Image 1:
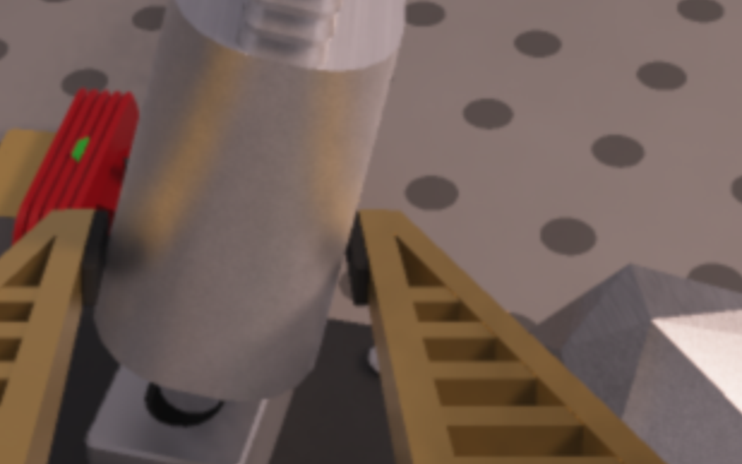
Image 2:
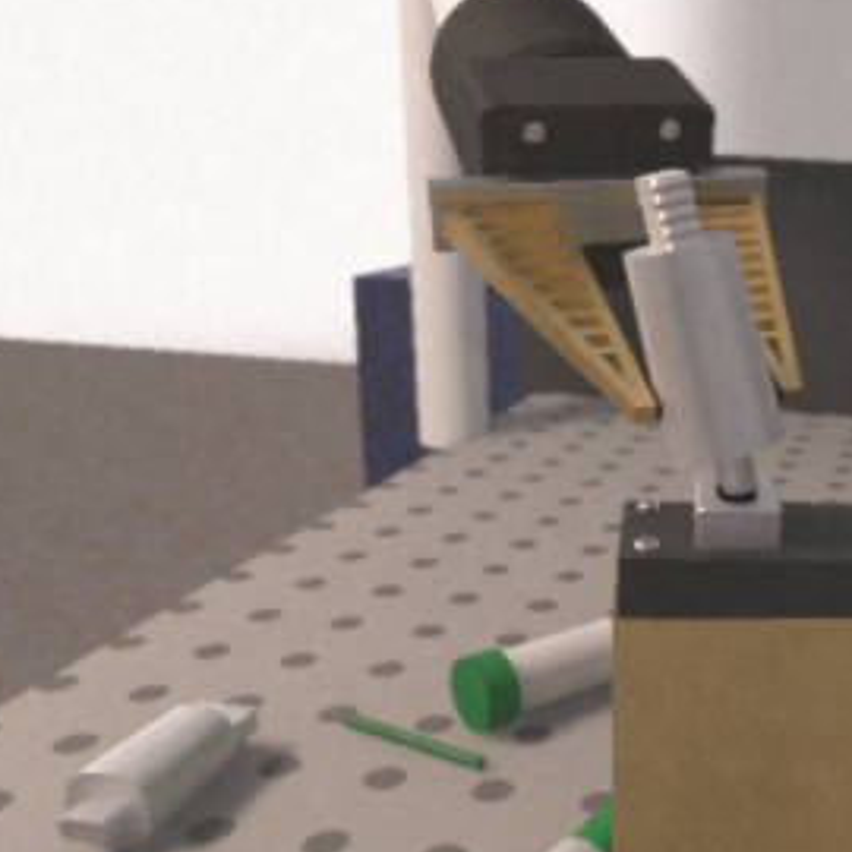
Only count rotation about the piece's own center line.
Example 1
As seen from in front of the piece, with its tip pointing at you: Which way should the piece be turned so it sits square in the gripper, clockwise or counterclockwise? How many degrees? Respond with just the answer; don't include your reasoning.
7° clockwise

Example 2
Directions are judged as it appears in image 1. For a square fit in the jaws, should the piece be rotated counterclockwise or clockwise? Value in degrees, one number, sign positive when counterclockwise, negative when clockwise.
7

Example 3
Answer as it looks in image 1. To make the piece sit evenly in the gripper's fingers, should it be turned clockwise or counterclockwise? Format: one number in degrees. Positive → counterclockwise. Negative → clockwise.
7

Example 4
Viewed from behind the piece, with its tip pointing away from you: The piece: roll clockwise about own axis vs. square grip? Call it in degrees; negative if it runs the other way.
7
